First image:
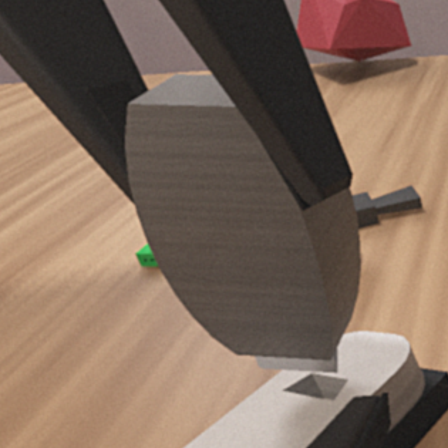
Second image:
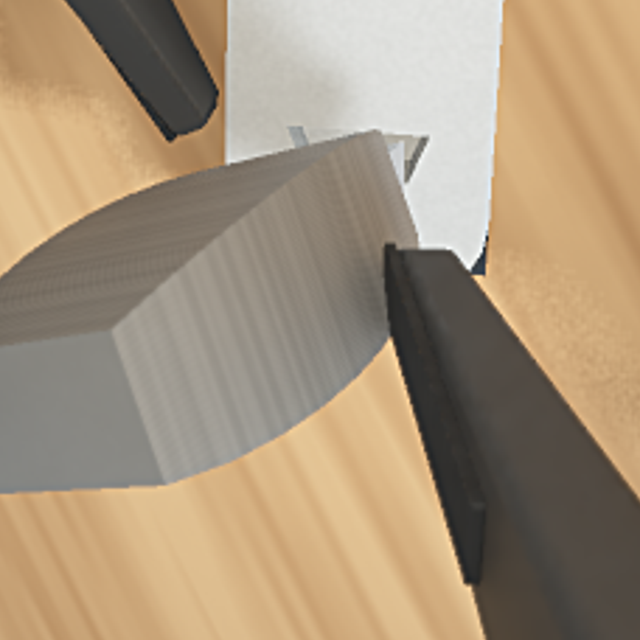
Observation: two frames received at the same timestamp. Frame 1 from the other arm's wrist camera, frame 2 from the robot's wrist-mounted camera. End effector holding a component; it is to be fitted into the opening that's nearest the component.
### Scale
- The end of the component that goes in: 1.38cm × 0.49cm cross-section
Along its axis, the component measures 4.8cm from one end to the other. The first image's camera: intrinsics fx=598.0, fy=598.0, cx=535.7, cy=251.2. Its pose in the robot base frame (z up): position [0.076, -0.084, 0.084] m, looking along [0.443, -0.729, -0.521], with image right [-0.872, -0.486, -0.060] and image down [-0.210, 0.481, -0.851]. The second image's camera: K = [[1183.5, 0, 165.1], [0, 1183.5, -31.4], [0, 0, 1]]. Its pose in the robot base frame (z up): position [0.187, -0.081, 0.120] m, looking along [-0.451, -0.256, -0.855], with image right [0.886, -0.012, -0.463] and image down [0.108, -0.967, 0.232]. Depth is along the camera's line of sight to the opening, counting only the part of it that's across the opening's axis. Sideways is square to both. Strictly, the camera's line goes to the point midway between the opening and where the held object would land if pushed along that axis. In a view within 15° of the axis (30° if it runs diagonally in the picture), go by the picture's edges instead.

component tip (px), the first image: [304, 360]
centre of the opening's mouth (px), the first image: [318, 385]
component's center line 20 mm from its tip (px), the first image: [273, 268]
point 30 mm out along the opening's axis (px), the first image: [238, 234]
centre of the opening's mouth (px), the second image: [356, 155]
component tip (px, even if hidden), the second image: [351, 177]
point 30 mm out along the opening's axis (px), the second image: [325, 307]
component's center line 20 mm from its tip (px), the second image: [255, 253]
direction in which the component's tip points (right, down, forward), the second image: [0.54, -0.17, 0.82]
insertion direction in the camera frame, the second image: [0.23, -0.25, 0.94]
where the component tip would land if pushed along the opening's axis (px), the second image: [356, 155]
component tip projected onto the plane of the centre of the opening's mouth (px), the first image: [318, 386]

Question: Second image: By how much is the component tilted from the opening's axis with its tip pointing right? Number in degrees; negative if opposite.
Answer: 19

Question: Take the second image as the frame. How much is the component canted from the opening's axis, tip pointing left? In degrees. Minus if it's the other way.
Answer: -19

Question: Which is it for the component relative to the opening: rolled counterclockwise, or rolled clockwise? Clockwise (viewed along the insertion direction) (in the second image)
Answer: counterclockwise

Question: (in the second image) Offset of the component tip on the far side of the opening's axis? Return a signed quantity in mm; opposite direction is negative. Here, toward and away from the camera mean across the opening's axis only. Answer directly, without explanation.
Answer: 0.0
